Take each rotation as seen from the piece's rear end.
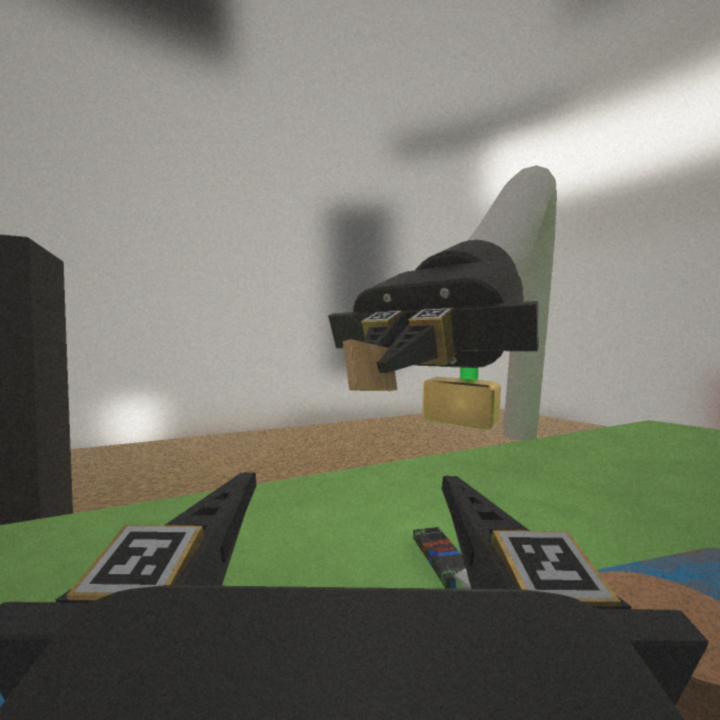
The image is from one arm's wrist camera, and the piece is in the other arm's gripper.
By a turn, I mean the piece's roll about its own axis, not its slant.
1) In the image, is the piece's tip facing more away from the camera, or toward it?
toward

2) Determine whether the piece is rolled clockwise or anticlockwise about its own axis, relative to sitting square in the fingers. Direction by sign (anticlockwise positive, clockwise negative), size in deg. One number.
-14

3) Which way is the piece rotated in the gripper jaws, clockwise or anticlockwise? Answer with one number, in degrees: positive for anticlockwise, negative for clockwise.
-14
